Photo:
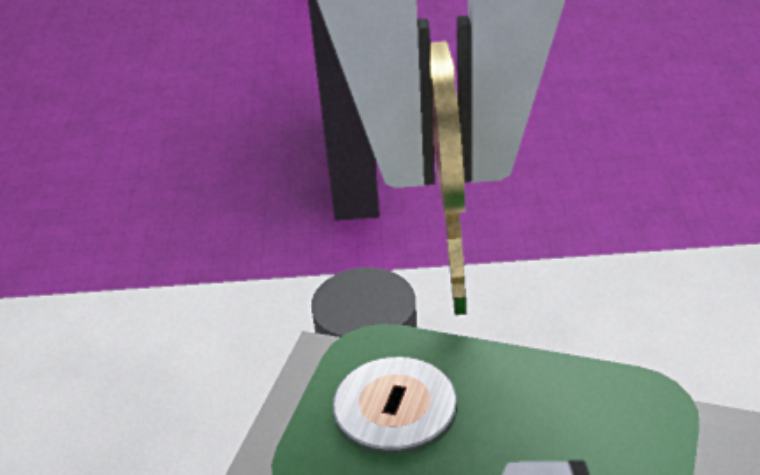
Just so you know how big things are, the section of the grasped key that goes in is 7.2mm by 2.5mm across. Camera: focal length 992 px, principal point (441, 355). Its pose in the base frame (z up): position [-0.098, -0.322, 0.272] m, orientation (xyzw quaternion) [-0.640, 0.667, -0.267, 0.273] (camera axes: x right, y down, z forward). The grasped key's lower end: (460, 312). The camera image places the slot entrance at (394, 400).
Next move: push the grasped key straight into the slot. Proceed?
Not yet. Tilt the grasped key's upper end 3° to the right and 10° toward the viewer, pivoting on its leading end. Twist it 20° clockwise, as seen from its upper end. Move the grasped key 13 mm to the left and 21 mm toward the viewer. Then push it straight in.
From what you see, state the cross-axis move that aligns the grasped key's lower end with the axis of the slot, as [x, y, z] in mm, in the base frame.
[-21.6, 13.1, 0.0]
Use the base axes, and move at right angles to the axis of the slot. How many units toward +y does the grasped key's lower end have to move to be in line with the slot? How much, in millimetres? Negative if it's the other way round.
13
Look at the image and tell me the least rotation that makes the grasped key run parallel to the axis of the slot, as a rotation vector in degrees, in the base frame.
[3, -10, 0]
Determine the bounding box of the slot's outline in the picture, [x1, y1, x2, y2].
[381, 384, 407, 416]
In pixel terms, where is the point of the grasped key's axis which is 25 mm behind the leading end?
(450, 198)
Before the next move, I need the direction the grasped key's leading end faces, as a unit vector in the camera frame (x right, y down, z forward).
[0.08, 0.81, 0.57]
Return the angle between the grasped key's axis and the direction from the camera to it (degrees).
57
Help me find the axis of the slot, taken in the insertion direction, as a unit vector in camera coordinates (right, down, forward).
[0.02, 0.71, 0.71]
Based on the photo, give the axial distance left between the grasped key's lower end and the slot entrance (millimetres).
1
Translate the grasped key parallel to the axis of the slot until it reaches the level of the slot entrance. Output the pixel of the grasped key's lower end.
(460, 317)
